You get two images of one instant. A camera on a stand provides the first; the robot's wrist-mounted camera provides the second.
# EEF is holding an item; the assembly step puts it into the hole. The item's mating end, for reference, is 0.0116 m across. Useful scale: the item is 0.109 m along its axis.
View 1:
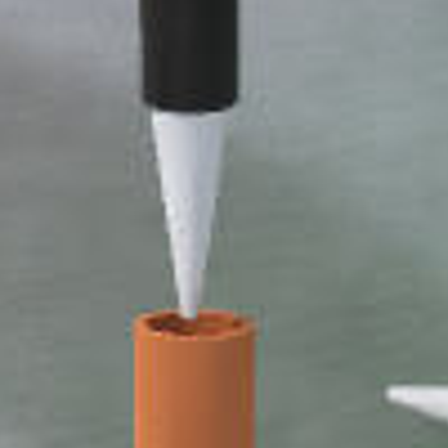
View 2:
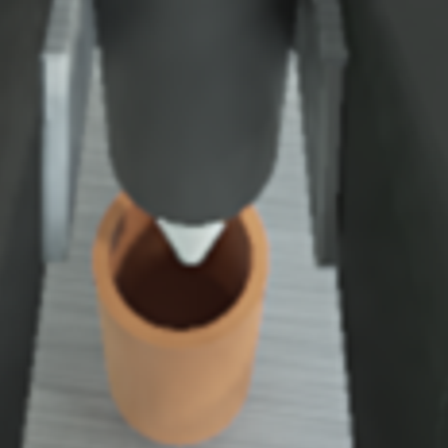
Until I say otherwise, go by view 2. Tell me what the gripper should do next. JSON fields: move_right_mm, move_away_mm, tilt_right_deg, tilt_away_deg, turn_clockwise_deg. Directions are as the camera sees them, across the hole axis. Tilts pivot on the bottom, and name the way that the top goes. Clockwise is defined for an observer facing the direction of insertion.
{"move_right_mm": -1.0, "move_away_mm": -0.1, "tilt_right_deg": 0, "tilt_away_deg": 0, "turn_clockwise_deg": 0}
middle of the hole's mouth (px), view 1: (194, 324)
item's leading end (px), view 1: (190, 317)
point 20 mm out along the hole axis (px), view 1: (194, 189)
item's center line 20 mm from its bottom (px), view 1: (189, 182)
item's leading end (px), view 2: (191, 251)
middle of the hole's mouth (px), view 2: (180, 255)
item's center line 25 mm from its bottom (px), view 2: (192, 169)
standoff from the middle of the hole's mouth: 1 mm
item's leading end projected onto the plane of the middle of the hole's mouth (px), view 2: (191, 254)
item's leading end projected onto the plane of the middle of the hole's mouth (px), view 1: (190, 325)

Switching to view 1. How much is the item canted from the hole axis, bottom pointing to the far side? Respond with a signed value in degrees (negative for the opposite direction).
0
